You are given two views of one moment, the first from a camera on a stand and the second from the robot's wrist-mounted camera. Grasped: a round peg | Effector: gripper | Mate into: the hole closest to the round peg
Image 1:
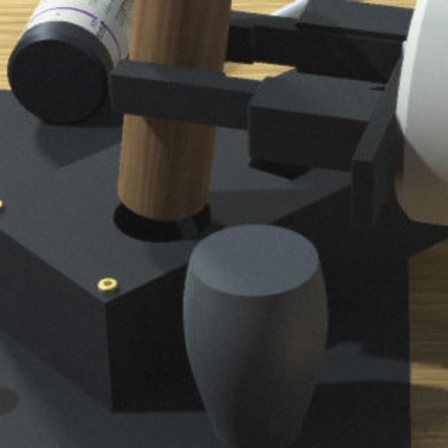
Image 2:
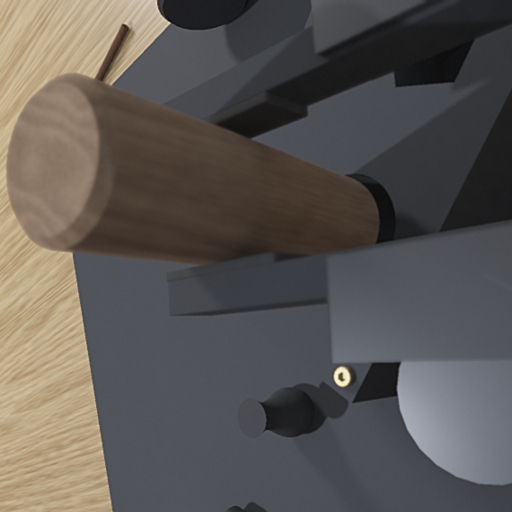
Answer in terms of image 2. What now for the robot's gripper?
Swing the round peg's back end 8° to the far side, pivoting on its tip. Then slide it straight in.
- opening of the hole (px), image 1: (162, 215)
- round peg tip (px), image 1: (162, 198)
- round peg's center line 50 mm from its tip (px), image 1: (176, 61)
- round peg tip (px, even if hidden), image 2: (334, 228)
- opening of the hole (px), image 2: (346, 228)
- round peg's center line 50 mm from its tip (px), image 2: (224, 202)
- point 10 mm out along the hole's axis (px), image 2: (325, 225)
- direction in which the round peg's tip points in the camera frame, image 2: [0.64, 0.00, 0.77]
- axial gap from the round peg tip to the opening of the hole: 6.7 mm
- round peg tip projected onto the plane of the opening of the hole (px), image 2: (348, 230)
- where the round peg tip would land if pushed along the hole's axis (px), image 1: (163, 216)
